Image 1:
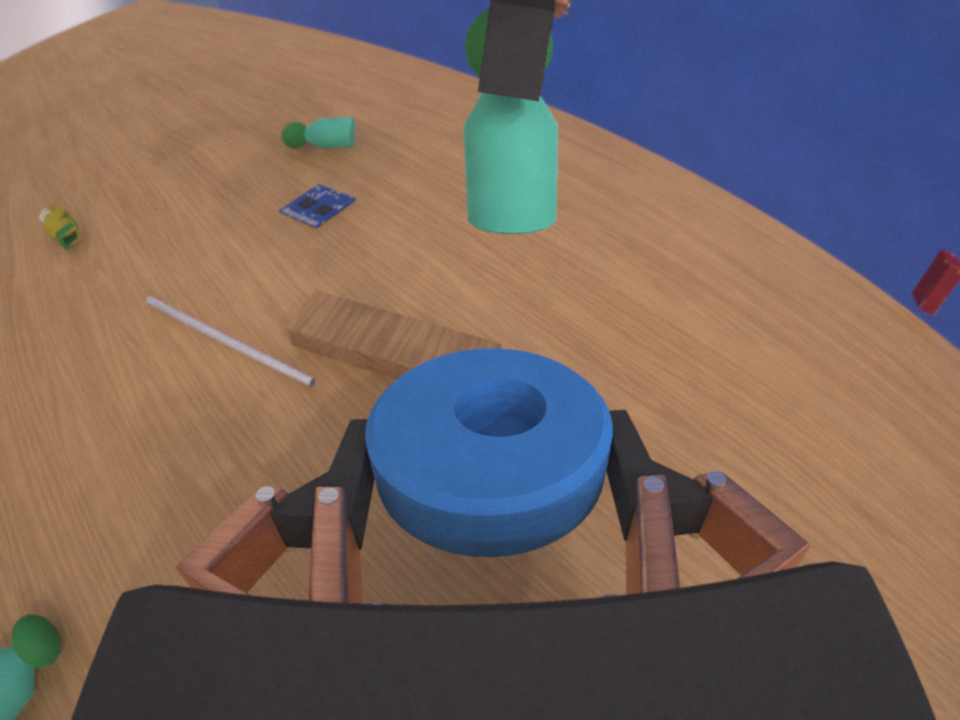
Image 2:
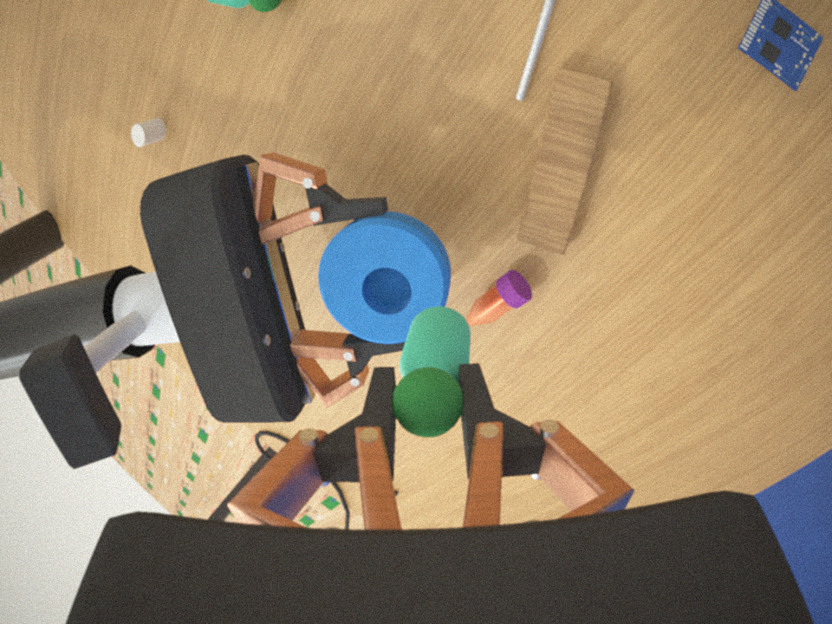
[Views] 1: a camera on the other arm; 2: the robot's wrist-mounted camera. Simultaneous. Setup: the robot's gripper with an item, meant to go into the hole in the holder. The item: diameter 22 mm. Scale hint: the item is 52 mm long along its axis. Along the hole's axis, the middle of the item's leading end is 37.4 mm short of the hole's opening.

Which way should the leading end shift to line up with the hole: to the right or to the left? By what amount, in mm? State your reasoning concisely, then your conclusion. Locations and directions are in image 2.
Leading end at [440, 333], hole at [386, 291]
Gap along the axis ≈ 37.4 mm
Pushed straight in, it lands at [446, 295]
Its miss has a component of 58.5 px to the right
Scale that way ≈ 2.29 px/mm
Offset = 58.5 / 2.29 = 25.5 mm
Answer: left, 25.5 mm
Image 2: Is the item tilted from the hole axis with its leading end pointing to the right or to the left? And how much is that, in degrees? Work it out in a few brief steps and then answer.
Leading end at [440, 333]
50 mm back along its center line: [425, 418]
If it were straight, that would be at [425, 418]
The difference has a component of 0.0 px to the right
At about 3.77 px/mm, that's 0.0 / 3.77 = 0.0 mm
Its tail end leans asin(0.0 / 50) = 0° that way
Answer: 0°
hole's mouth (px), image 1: [500, 405]
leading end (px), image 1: [512, 219]
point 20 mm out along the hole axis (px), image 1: [499, 334]
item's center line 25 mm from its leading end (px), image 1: [510, 120]
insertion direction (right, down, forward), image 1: [0.03, 0.83, 0.56]
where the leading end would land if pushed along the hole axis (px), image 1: [512, 345]
